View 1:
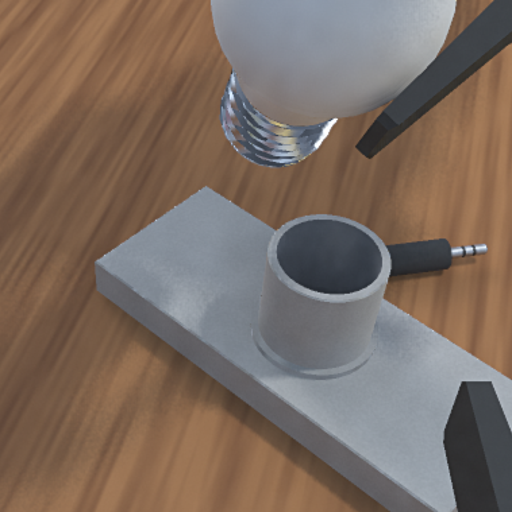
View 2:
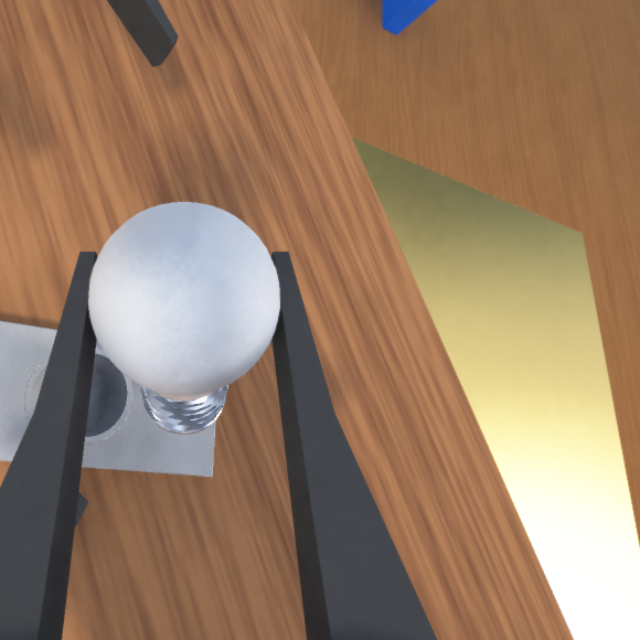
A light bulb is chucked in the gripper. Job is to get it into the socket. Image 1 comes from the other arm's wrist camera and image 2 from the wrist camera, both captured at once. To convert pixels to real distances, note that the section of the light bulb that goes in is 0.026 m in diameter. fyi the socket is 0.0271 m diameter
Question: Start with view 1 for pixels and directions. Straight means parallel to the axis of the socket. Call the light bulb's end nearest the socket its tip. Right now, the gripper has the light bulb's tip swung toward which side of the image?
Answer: Left
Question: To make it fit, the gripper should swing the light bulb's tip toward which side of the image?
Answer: Right
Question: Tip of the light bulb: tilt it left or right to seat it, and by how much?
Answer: Right by 9.8°
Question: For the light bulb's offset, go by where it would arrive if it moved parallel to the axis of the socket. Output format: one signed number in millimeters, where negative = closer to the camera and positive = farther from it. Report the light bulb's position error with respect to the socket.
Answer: 11
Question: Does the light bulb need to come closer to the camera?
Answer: Yes.
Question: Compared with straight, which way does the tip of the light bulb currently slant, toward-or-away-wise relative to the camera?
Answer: Away from the camera
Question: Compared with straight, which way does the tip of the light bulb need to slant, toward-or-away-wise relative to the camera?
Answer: Toward the camera
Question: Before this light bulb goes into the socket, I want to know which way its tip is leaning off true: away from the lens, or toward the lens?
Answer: Away from the lens
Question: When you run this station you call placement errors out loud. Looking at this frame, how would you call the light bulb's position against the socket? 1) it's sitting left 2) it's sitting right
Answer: 1
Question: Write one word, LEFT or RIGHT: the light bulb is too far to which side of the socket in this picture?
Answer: LEFT
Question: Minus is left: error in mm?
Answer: -19 mm
